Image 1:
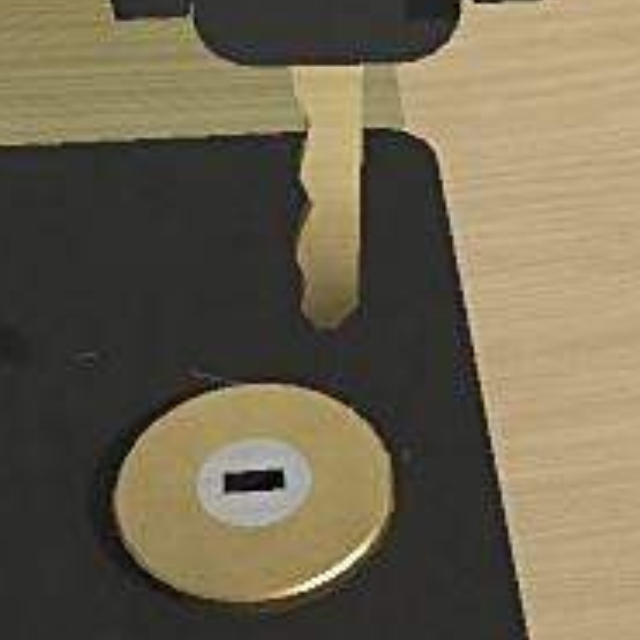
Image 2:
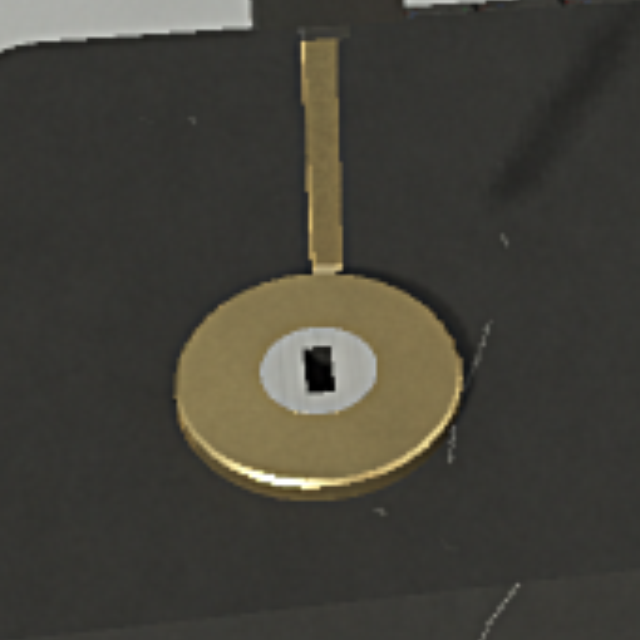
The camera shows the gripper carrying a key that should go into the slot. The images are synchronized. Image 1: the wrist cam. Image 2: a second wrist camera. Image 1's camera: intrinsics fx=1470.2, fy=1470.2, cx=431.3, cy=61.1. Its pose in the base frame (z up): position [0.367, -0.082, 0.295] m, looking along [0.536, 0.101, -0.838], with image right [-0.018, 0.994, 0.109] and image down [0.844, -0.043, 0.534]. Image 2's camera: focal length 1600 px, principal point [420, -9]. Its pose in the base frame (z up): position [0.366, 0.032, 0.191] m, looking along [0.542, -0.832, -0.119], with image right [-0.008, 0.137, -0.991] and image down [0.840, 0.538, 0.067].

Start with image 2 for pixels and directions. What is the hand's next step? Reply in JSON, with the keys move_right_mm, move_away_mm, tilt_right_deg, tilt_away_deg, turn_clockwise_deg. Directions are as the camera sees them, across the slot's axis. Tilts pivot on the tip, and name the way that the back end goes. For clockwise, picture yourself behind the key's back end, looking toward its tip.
{"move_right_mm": -1.1, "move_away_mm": 8.1, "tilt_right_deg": 0, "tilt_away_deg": 1, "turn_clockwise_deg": 0}
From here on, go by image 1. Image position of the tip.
[325, 320]
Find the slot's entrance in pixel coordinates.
[253, 481]
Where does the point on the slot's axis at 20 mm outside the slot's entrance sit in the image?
[244, 343]
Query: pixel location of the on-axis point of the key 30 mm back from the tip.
[326, 69]
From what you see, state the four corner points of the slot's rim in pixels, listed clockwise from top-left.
[223, 472], [284, 468], [284, 489], [223, 494]
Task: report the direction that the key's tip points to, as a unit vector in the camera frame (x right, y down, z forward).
[-0.04, 0.84, 0.54]
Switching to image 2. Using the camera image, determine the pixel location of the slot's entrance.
[318, 369]
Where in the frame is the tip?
[326, 265]
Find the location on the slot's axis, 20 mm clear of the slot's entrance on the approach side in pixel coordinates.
[313, 223]
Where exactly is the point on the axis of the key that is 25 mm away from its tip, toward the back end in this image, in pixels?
[318, 47]
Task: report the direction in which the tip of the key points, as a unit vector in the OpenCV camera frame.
[-0.01, 0.83, 0.56]
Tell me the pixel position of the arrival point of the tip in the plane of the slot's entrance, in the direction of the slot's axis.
[331, 428]
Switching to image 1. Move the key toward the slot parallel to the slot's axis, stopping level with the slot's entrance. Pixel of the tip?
[329, 471]
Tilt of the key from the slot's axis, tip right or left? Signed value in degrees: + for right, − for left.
-1
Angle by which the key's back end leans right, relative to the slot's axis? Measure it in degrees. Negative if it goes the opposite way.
+1
